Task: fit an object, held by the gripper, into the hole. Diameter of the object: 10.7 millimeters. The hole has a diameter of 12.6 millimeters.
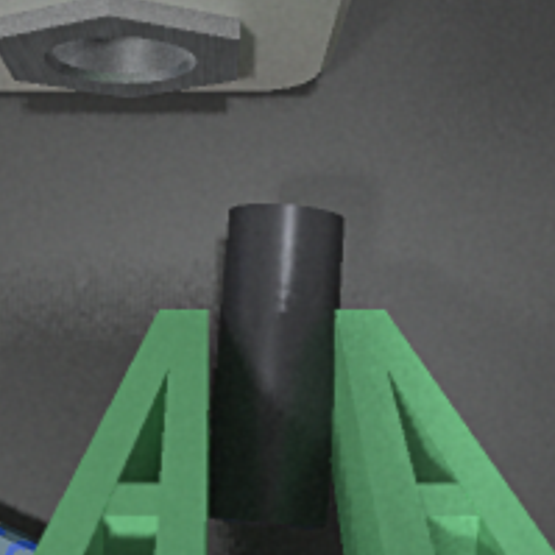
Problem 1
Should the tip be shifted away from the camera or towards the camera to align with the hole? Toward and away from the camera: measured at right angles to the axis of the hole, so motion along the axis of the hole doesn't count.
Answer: towards
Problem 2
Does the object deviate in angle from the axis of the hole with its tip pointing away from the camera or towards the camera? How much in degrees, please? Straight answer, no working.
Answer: 0 deg
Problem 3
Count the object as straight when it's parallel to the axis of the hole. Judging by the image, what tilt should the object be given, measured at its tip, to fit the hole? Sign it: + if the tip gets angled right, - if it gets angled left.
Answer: -5°
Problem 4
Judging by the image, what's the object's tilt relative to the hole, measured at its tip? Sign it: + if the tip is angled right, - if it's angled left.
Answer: 5°
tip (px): [286, 215]
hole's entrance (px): [120, 61]
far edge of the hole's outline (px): [125, 80]
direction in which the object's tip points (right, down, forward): [0.09, -0.96, 0.27]
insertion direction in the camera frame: [0.00, -0.96, 0.27]
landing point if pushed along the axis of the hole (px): [284, 70]
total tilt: 5 deg
